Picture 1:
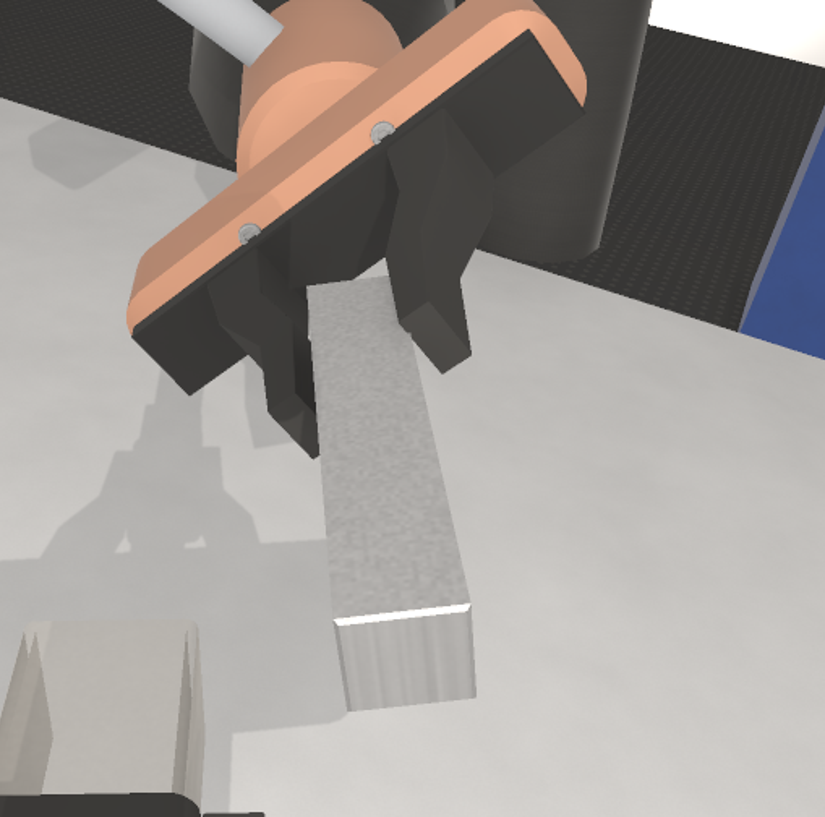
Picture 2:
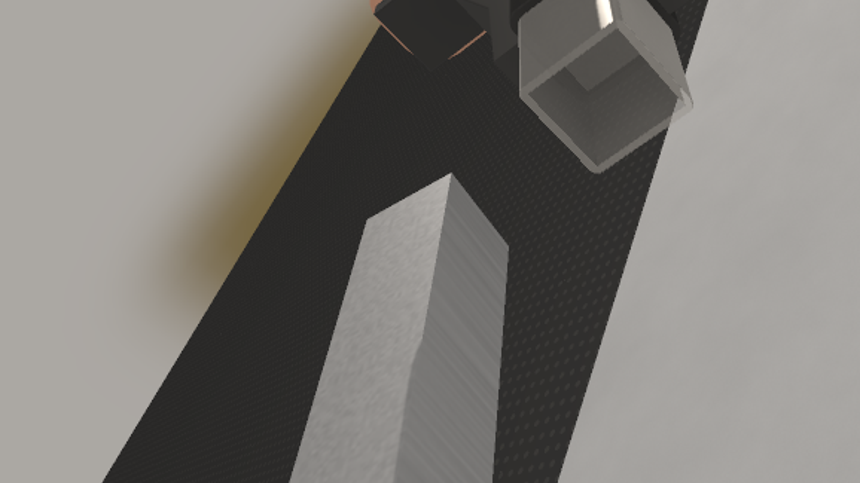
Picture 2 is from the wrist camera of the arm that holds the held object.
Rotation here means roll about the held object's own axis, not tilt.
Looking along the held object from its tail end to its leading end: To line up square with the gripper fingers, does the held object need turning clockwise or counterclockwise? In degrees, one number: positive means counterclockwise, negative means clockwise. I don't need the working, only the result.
-30.8
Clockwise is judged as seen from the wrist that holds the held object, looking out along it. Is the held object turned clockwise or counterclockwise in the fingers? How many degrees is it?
Counterclockwise, 30.8 degrees
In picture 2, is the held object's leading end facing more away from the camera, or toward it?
Away
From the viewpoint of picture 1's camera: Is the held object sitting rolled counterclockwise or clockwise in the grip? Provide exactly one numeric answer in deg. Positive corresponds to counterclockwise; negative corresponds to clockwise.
-30.8
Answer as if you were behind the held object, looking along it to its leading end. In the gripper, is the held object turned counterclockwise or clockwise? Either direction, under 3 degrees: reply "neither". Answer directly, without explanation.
Counterclockwise
